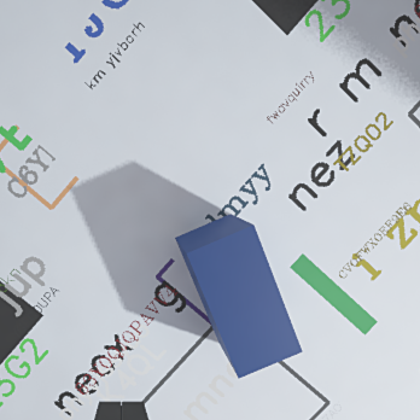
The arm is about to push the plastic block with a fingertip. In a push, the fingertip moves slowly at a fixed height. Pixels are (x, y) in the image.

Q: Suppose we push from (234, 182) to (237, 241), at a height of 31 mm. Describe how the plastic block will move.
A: It slides along with almost no turn.
